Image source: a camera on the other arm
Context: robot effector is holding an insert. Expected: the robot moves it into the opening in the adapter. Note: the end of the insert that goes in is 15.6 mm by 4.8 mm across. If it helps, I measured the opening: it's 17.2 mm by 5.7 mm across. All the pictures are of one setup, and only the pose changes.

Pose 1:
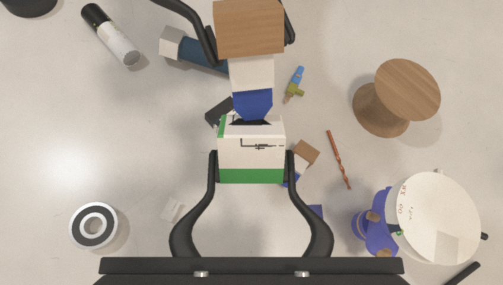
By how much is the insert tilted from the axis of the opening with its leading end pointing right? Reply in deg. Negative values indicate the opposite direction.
4

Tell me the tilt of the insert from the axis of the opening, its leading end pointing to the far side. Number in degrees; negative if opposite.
5

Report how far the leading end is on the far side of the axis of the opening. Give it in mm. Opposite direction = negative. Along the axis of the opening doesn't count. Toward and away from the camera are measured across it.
1.4

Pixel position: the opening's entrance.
(250, 121)

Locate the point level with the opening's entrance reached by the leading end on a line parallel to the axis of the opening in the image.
(253, 119)

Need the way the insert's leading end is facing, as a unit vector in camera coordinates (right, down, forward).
[0.07, 0.81, 0.59]

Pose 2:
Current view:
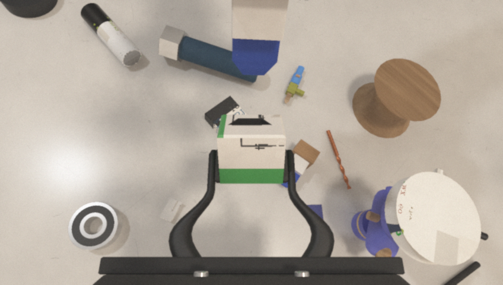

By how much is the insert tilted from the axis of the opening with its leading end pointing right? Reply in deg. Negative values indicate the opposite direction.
-3

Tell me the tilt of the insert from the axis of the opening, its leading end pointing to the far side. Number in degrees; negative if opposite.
14

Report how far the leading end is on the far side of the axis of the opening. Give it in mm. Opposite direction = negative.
-3.9

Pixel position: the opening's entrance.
(250, 121)

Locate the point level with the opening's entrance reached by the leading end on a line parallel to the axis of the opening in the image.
(253, 125)

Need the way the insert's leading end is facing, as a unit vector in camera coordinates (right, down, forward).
[-0.06, 0.70, 0.71]

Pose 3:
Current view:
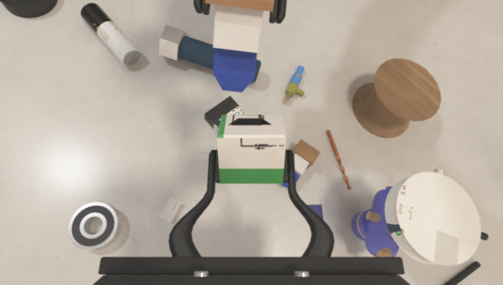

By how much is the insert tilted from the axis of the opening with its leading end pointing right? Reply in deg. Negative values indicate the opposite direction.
-7

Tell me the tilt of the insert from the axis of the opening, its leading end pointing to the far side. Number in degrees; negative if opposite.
-5

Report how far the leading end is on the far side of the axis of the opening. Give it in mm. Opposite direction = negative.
1.2

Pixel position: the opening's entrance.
(250, 121)

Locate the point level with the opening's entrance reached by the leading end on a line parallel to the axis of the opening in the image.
(233, 120)

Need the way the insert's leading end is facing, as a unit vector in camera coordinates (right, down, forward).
[-0.12, 0.89, 0.43]
